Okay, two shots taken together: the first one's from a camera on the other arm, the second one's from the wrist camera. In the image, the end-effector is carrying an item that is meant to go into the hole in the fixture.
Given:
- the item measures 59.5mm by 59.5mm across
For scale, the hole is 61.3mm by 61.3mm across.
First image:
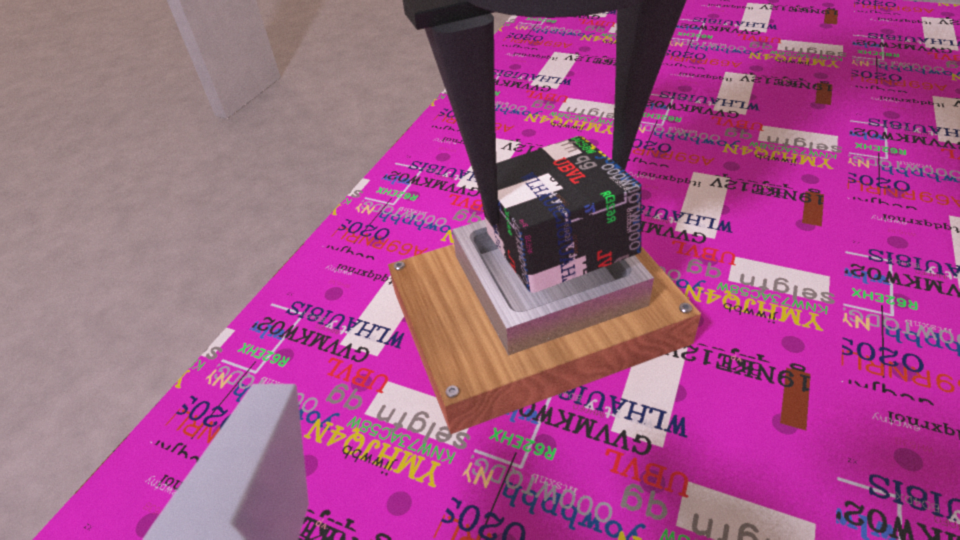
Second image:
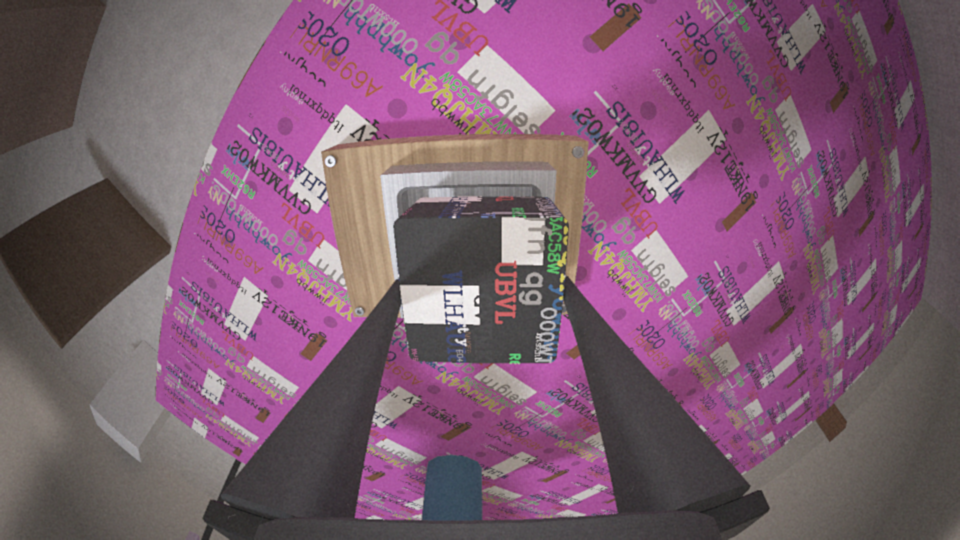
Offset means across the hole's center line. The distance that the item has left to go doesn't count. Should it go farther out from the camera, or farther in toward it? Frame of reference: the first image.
Farther in toward the camera, 1 mm.
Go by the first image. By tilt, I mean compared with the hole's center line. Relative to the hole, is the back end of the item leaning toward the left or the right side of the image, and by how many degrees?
Toward the left side, 5 degrees
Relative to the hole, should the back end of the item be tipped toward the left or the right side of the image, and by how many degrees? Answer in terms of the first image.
Toward the right side, 5 degrees
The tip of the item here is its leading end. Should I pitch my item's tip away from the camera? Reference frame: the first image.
Yes.
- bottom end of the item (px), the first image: (560, 240)
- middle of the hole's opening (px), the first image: (547, 252)
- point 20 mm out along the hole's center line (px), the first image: (547, 222)
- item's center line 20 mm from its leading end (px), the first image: (557, 208)
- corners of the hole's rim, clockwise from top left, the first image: (470, 233), (573, 202), (630, 272), (515, 311)
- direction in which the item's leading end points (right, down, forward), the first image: [0.16, 0.77, 0.62]
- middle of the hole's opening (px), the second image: (470, 251)
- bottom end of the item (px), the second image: (484, 260)
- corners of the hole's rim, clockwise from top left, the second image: (399, 191), (537, 187), (531, 303), (413, 305)
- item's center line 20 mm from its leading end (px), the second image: (483, 278)
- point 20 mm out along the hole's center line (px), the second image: (469, 272)
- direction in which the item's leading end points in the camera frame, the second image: [0.05, -0.38, 0.92]
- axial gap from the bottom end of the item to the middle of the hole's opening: 6 mm
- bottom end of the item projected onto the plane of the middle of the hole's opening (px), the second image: (484, 254)
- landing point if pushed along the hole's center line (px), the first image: (560, 250)
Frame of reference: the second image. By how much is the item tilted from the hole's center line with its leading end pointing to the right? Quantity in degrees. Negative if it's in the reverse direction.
3
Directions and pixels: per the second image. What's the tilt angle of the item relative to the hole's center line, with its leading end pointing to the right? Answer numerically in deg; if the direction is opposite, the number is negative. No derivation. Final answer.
3
